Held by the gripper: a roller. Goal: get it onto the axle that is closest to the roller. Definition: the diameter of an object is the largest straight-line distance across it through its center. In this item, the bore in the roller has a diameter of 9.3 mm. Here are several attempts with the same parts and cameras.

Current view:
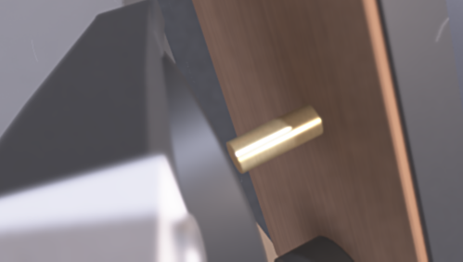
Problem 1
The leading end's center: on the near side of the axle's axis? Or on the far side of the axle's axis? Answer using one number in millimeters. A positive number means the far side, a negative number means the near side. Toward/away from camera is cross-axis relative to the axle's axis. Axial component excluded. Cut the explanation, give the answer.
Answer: -18.6
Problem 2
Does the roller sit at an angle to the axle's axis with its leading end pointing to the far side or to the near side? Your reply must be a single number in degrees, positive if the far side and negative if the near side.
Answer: 0
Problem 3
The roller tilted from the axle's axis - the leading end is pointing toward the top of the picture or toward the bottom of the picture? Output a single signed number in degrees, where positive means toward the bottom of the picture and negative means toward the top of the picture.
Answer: 0

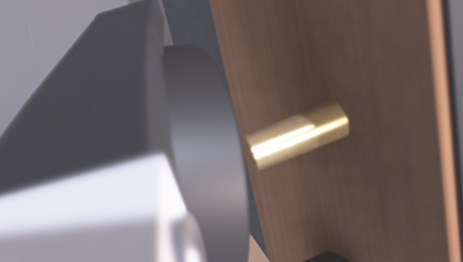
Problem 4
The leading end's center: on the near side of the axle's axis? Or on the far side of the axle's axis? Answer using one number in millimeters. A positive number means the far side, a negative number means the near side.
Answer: -0.3
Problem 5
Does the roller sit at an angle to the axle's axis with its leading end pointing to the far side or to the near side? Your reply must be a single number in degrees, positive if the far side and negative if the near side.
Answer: 7
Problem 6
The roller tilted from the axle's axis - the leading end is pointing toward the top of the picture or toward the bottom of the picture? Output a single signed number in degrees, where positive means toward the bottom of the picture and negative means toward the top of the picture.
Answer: 14

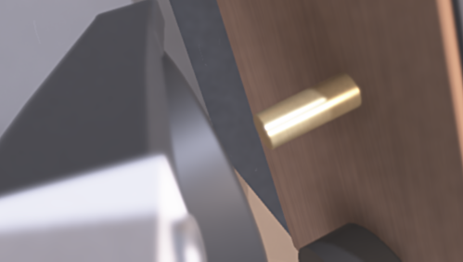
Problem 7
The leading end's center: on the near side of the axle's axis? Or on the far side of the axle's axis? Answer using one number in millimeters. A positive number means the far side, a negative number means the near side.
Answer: 0.0
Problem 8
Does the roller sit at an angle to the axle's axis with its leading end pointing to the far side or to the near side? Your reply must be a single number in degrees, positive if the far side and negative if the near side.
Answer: 0
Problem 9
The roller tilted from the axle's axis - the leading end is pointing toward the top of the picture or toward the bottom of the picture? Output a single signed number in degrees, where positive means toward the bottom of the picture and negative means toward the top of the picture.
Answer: 0
